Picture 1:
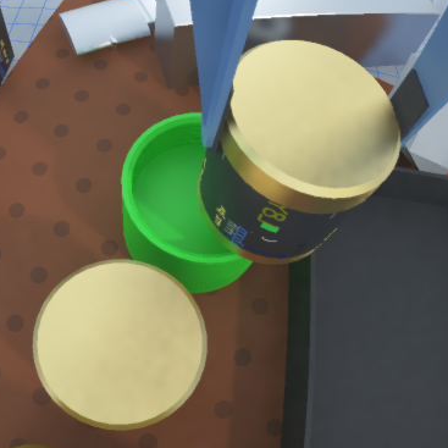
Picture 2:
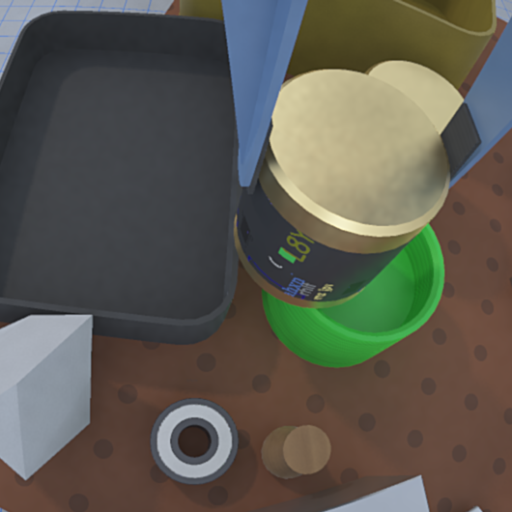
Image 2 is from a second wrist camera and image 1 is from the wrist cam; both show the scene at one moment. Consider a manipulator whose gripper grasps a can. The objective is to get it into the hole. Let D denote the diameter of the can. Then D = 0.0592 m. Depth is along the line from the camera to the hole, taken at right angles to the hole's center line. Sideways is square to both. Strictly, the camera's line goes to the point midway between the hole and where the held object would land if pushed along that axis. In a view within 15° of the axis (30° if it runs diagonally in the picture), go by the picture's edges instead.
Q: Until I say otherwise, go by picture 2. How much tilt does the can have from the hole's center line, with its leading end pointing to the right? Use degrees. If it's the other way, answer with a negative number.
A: 0

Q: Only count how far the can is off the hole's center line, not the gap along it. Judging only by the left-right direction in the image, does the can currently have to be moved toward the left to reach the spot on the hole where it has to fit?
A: No

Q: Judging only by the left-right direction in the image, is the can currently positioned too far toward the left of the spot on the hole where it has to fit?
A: Yes

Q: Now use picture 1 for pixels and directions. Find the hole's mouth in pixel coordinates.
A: (206, 181)

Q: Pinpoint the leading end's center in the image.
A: (266, 198)

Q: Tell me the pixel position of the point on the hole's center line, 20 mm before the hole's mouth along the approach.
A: (213, 157)

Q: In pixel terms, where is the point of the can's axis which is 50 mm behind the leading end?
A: (303, 132)

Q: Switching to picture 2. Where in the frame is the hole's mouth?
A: (368, 255)

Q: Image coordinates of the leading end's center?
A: (307, 237)

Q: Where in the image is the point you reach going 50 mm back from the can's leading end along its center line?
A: (347, 167)

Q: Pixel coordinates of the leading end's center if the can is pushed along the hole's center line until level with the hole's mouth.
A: (307, 238)

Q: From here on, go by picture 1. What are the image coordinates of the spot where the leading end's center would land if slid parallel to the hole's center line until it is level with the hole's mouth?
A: (266, 198)

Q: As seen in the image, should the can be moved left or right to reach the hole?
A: Left

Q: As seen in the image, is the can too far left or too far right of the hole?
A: Too far right
